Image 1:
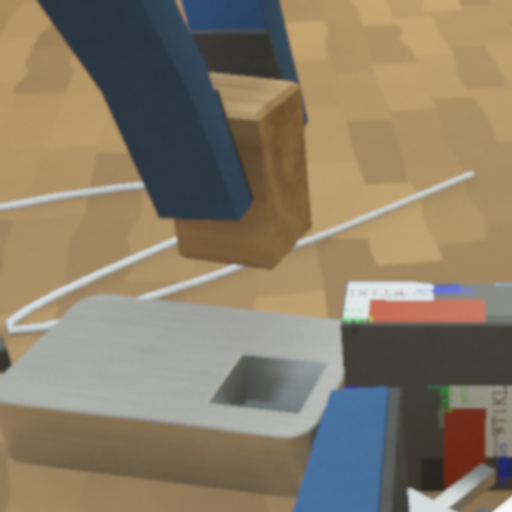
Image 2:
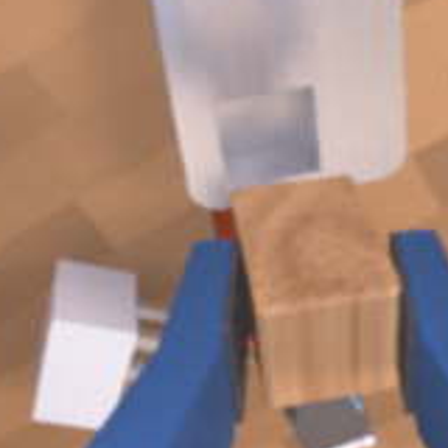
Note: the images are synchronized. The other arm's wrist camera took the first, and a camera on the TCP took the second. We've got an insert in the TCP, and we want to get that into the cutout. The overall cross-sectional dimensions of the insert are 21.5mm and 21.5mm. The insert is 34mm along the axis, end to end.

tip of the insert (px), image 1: [248, 244]
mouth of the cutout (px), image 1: [268, 382]
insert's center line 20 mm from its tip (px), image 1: [237, 158]
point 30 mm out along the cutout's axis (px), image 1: [255, 270]
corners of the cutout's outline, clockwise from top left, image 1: [241, 353], [326, 363], [298, 413], [207, 402]
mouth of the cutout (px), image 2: [268, 138]
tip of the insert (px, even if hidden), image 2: [292, 228]
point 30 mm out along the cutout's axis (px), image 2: [292, 210]
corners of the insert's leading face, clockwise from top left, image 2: [235, 191], [342, 177], [343, 262], [244, 277]
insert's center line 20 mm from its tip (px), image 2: [313, 296]
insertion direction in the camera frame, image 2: [-0.25, -0.58, 0.77]
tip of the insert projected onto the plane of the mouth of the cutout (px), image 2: [263, 137]
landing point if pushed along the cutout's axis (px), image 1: [264, 384]
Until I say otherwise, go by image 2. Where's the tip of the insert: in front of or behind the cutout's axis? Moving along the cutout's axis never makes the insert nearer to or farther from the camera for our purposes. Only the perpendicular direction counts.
in front
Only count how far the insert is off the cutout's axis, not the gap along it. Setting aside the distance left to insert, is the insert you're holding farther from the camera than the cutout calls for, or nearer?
Nearer
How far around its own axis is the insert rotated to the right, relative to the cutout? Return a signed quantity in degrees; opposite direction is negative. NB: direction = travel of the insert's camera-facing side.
4
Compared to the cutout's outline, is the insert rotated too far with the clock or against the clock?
with
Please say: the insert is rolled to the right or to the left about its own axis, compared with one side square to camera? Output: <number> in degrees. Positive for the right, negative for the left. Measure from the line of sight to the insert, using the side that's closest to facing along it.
12
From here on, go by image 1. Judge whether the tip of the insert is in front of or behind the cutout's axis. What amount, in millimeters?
1 mm in front
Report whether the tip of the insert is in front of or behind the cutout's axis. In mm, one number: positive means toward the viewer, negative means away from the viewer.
1
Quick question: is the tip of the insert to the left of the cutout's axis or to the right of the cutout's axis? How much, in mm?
1 mm left
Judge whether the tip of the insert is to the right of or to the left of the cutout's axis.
left
